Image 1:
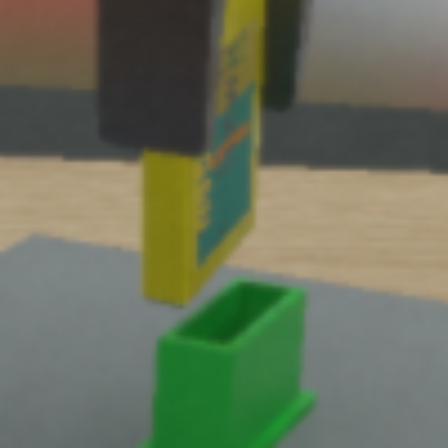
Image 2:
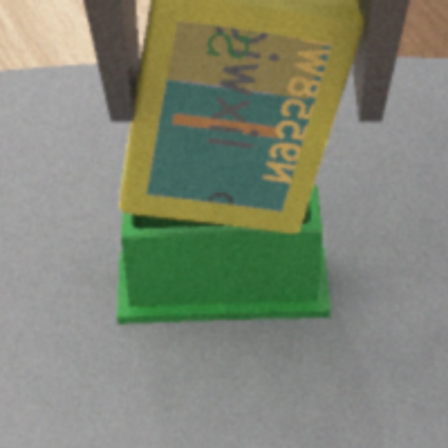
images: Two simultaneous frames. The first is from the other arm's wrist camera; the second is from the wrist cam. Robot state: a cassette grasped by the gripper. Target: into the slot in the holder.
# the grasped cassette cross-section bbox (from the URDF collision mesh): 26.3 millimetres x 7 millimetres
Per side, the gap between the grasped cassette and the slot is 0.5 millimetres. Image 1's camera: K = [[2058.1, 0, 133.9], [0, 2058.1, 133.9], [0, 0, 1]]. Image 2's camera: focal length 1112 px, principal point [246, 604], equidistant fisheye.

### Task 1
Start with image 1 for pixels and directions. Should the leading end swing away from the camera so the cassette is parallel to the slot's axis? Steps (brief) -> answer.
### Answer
If it were straight, the cassette would be seen about 73° from end-on
It's seen about 62° from end-on
Its tail end leans 73 - 62 = 11° toward the camera, so its leading end points away from the camera
So: No
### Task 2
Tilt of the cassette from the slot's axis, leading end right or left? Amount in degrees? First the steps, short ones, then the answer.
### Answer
Leading end at [199, 266]
10 mm back along its center line: [201, 201]
If it were straight, that would be at [203, 196]
The difference has a component of 1.9 px left
At about 7.32 px/mm, that's 1.9 / 7.32 = 0.3 mm
Its tail end leans asin(0.3 / 10) = 2° that way, so its leading end points right
So: 2 degrees right
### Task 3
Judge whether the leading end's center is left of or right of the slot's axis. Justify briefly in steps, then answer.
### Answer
Leading end at [199, 266], slot at [234, 311]
Gap along the axis ≈ 5.0 mm
Pushed straight in, it lands at [197, 300]
Its miss has a component of 37.7 px left
Scale that way ≈ 7.26 px/mm
Offset = 37.7 / 7.26 = 5.2 mm
So: Left
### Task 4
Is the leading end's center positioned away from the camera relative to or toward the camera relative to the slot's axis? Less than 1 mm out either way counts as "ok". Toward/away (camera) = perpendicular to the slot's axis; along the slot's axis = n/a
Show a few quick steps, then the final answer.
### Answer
Image 1: leading end at [199, 266], slot at [234, 311]
Image 2: leading end at [208, 212], slot at [221, 208]
Let g be the gap along the axis, d the offset away from image 1's camera, and s the offset to the right in image 1
s ≈ -5.2 mm
In image 1 it looks 5.9 mm out along the axis: 0.95 g + 0.32 d = 5.9
In image 2 it looks -1.8 mm across the axis (right is positive): -0.94 d - 0.34 s = -1.8
Solving: g = 4.9 mm, d = 3.8 mm
So: Away
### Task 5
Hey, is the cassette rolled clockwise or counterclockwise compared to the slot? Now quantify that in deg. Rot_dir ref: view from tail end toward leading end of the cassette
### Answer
1 degree clockwise
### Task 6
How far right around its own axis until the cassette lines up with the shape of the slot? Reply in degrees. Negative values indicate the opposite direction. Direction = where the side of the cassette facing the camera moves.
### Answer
+1
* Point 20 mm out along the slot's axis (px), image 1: [243, 170]
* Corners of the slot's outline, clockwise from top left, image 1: [171, 335], [241, 280], [293, 289], [228, 345]
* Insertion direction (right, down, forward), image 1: [-0.05, 0.97, 0.24]
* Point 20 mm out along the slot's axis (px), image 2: [218, 107]
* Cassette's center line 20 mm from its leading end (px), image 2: [234, 104]
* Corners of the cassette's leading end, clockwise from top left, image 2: [127, 192], [288, 212], [290, 233], [125, 213]
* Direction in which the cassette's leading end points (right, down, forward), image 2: [-0.19, 0.47, 0.86]
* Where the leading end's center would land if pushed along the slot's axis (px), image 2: [209, 236]
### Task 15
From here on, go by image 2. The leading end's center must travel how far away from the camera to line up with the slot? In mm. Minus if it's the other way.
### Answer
+6.1
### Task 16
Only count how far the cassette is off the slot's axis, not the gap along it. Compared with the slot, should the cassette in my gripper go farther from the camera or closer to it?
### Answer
It should go farther from the camera.
